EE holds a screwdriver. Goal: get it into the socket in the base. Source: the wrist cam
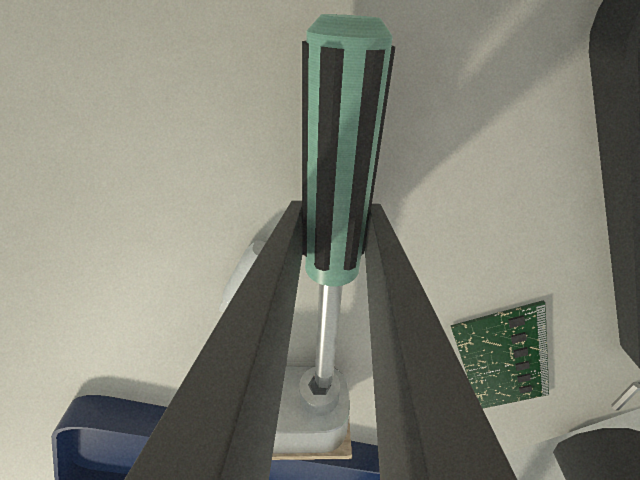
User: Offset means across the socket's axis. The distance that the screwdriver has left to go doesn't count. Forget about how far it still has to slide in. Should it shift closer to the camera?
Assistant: Yes
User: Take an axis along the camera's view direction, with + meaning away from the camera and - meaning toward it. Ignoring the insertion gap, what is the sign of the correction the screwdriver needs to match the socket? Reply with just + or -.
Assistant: -
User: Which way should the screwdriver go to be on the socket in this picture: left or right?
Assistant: left
